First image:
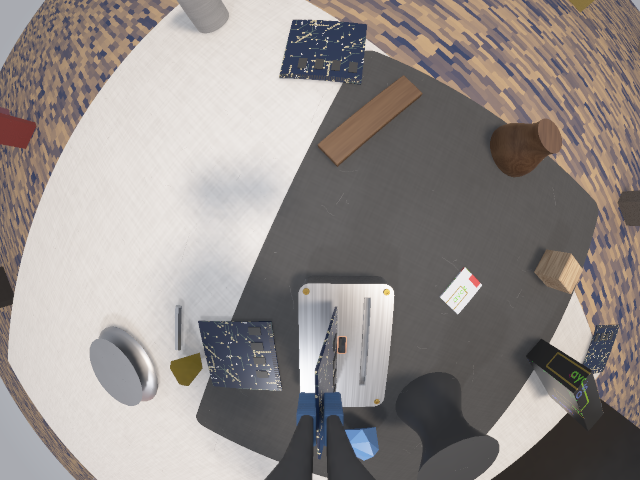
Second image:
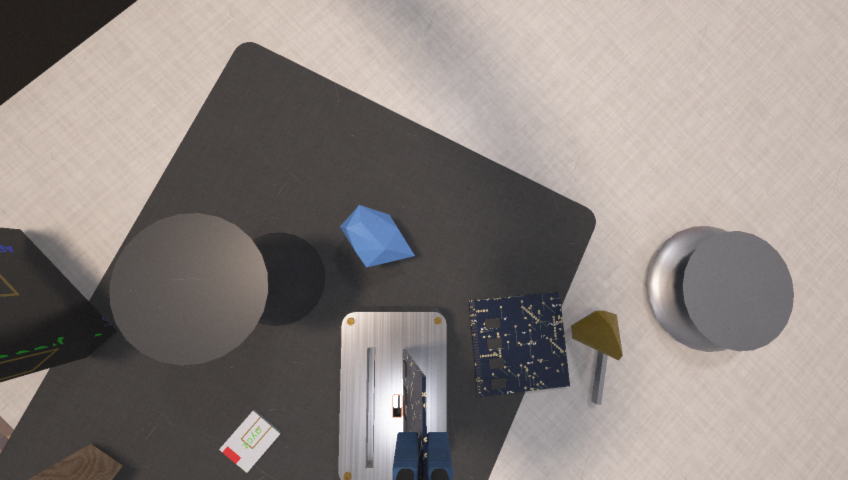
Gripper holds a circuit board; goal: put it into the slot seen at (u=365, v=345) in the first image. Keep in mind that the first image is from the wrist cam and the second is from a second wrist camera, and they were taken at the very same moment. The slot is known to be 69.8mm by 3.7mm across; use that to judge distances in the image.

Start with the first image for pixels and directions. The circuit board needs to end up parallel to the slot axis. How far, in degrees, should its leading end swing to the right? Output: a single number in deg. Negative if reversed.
-7
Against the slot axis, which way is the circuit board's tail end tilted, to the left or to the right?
Left
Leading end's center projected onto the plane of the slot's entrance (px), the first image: (336, 346)
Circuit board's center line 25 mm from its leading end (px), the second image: (409, 425)
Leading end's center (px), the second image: (404, 408)
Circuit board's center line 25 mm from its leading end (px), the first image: (330, 372)
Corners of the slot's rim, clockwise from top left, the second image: (368, 348), (374, 348), (372, 466), (366, 467)
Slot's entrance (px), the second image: (370, 406)
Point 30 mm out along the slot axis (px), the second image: (363, 435)
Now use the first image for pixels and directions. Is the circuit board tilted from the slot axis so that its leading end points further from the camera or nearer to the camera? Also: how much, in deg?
6° nearer
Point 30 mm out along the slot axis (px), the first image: (369, 366)
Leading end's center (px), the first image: (335, 350)
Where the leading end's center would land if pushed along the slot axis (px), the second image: (404, 403)
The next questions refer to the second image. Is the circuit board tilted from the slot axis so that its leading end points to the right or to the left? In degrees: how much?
6° left
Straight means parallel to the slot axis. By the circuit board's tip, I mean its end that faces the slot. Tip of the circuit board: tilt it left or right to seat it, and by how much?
Right by 6°
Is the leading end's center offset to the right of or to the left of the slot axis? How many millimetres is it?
20.2 mm right
